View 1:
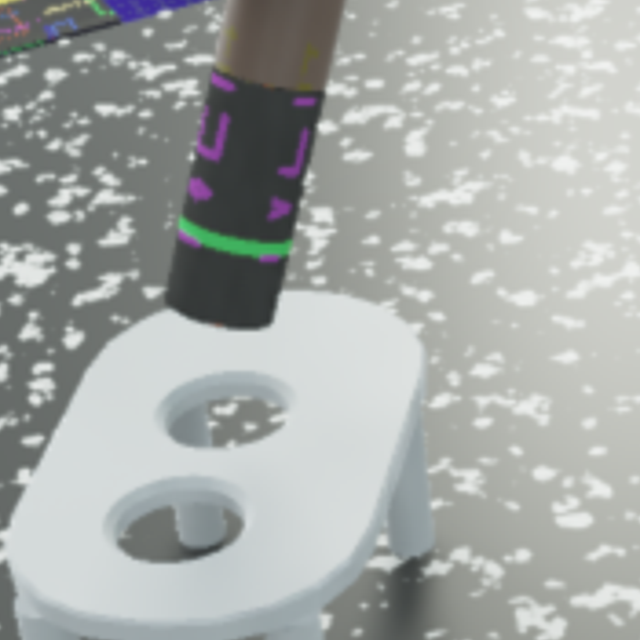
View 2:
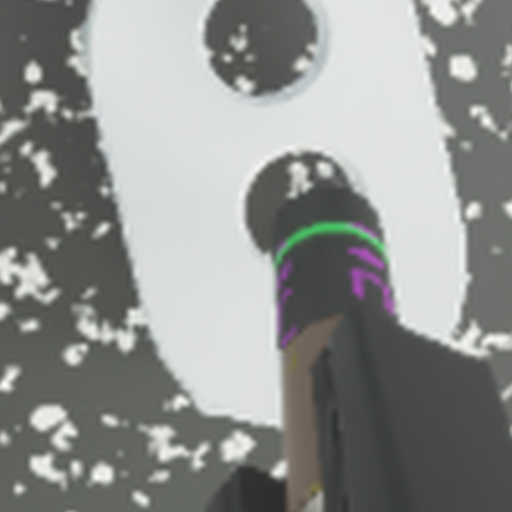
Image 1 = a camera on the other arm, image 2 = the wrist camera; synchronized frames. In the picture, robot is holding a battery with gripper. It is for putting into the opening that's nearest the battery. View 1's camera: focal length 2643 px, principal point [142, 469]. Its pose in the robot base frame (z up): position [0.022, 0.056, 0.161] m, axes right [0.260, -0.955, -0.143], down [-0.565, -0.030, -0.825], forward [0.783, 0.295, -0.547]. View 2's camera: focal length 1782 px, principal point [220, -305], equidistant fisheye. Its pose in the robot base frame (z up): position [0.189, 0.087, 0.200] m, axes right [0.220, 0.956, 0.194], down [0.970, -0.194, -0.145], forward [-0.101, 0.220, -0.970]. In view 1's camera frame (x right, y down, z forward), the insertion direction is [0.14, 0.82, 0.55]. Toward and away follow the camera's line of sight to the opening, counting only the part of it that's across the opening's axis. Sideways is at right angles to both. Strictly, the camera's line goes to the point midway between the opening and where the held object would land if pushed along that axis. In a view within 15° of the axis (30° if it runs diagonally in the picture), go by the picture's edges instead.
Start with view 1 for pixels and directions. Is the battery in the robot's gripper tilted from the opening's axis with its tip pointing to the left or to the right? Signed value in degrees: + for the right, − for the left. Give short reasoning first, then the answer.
Tip at [218, 314]
20 mm back along its center line: [263, 106]
If it were straight, that would be at [189, 122]
The difference has a component of 76.4 px to the right
At about 11.18 px/mm, that's 76.4 / 11.18 = 6.8 mm
Its tail end leans asin(6.8 / 20) = 20° that way, so its tip points to the left
Answer: -20
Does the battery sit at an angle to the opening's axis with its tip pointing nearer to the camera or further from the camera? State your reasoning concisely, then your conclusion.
If it were straight, the battery would be seen about 60° from end-on
It's seen about 75° from end-on
Its tail end leans 75 - 60 = 15° further from the camera, so its tip points nearer to the camera
Answer: nearer
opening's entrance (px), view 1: [225, 409]
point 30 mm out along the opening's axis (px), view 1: [183, 127]
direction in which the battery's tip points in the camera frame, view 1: [-0.20, 0.93, 0.32]
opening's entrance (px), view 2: [303, 209]
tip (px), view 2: [326, 231]
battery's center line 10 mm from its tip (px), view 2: [333, 286]
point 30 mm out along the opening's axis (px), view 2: [390, 257]
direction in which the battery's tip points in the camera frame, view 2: [-0.01, -0.23, 0.97]
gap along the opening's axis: 10.2 mm
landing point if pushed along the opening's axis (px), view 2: [300, 216]
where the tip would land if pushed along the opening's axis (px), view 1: [231, 406]
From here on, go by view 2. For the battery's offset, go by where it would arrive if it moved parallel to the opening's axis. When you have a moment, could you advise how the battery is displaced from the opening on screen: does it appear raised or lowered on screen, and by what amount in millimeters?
Lowered, 0.7 mm
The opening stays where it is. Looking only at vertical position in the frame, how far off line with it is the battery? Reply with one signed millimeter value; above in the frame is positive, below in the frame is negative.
-0.7 mm
